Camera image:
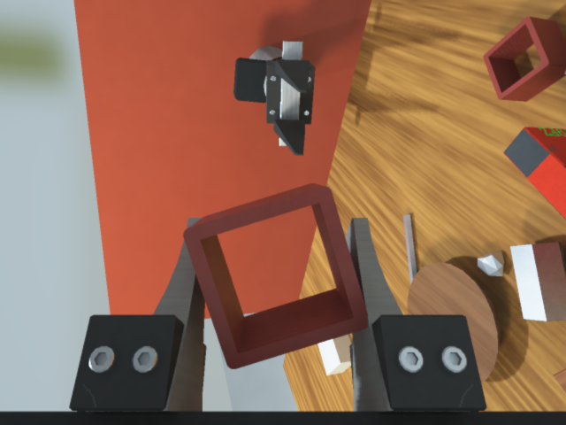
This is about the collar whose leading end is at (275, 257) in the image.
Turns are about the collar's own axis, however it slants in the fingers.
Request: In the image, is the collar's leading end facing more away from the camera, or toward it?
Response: away
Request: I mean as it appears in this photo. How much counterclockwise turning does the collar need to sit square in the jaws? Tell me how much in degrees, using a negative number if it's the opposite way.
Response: -17
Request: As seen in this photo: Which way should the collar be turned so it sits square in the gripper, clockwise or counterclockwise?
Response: clockwise
